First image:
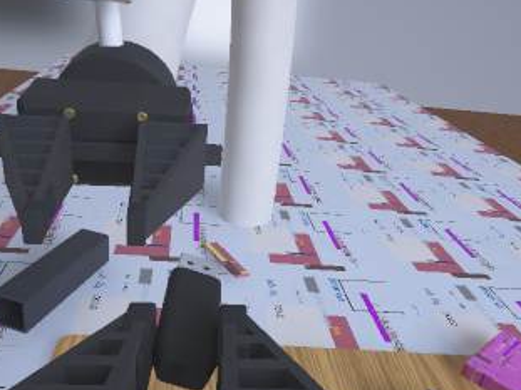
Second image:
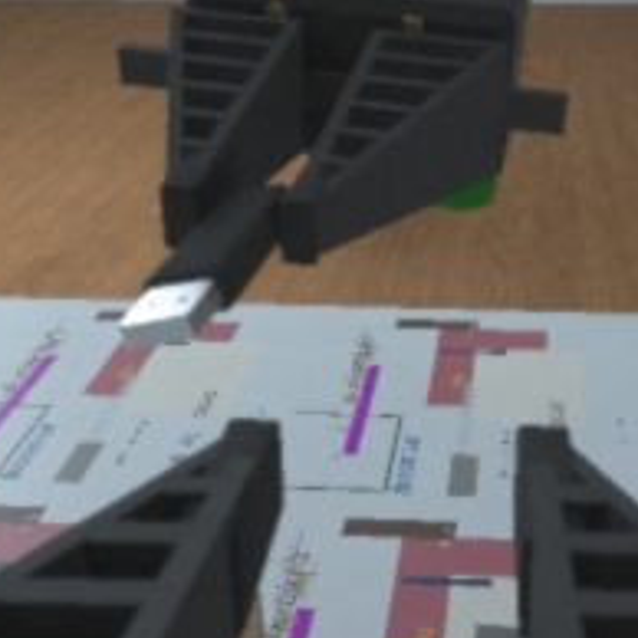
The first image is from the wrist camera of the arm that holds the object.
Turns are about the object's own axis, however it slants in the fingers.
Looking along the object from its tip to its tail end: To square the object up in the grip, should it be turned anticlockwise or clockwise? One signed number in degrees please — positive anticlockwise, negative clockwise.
-19
